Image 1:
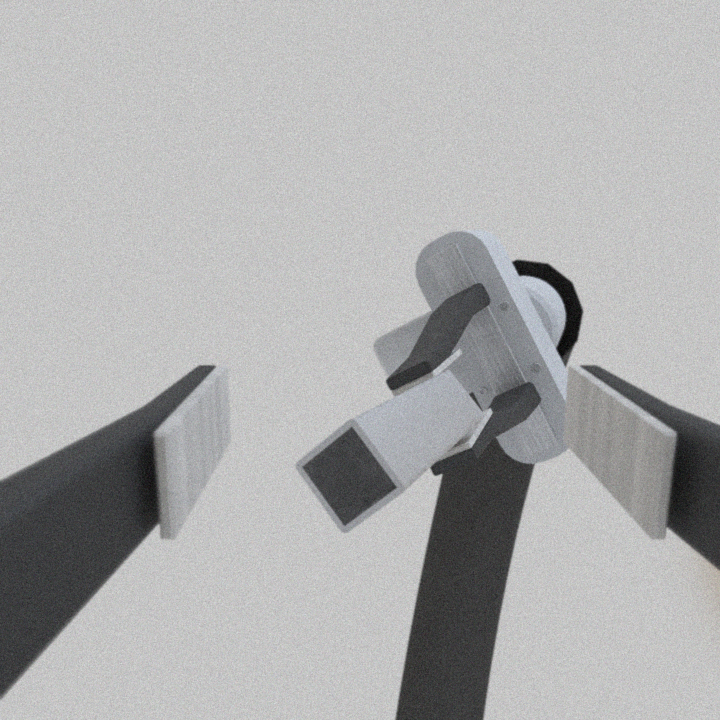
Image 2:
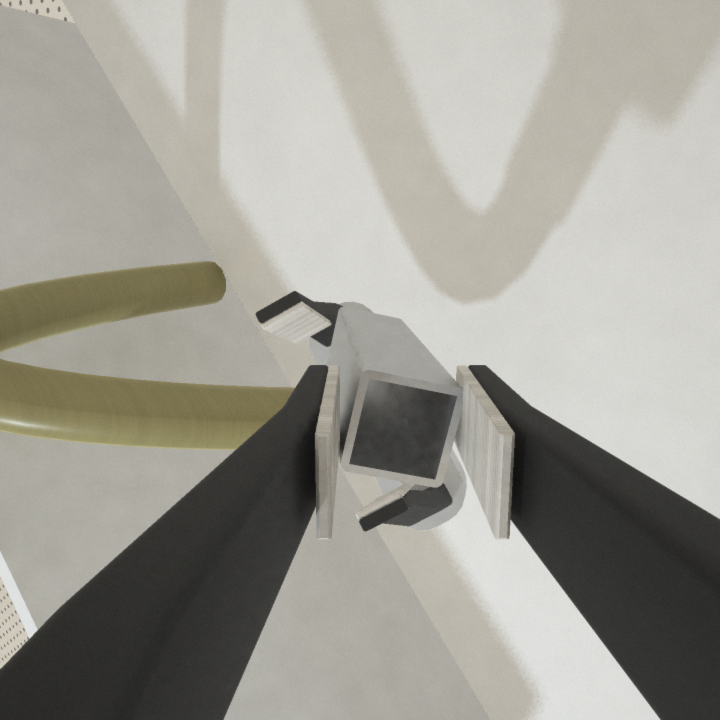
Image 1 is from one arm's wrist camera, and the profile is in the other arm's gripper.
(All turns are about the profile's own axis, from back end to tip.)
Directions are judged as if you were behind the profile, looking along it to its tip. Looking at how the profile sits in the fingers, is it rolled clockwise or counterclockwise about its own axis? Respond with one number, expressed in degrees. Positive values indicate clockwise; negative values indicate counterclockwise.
13

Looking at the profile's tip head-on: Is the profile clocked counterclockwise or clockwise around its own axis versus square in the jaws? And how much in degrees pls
counterclockwise, 13 deg

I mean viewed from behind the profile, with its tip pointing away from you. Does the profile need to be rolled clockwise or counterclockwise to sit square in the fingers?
counterclockwise

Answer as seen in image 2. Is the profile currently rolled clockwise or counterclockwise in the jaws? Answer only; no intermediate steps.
clockwise
